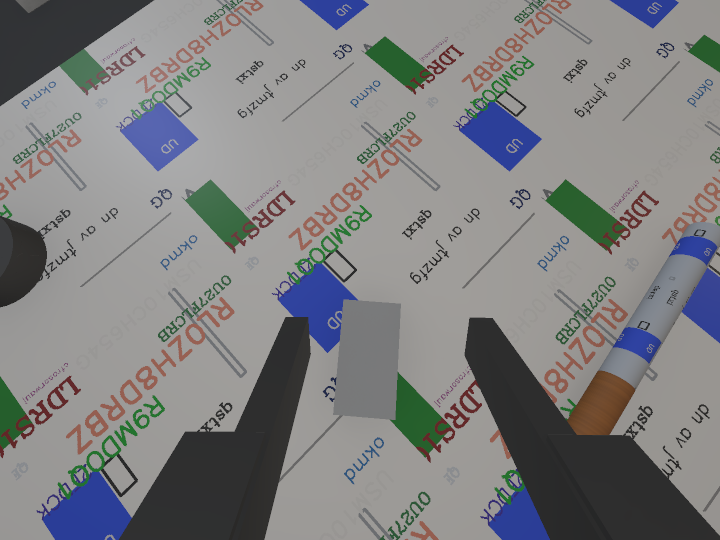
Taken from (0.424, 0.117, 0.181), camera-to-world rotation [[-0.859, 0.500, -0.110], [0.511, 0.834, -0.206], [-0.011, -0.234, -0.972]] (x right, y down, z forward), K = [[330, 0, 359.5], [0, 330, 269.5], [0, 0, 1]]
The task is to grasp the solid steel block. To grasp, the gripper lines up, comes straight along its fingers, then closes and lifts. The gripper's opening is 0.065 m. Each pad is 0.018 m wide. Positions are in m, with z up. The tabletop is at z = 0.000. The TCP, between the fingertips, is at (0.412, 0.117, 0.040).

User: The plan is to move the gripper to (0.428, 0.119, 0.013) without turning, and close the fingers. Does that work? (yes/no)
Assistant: yes

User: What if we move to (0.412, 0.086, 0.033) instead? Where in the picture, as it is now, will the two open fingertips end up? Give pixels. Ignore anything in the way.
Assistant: (280, 276) and (422, 276)

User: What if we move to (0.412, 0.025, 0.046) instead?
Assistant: (213, 159) and (353, 159)

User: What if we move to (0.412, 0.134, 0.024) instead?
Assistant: (334, 368) and (477, 369)
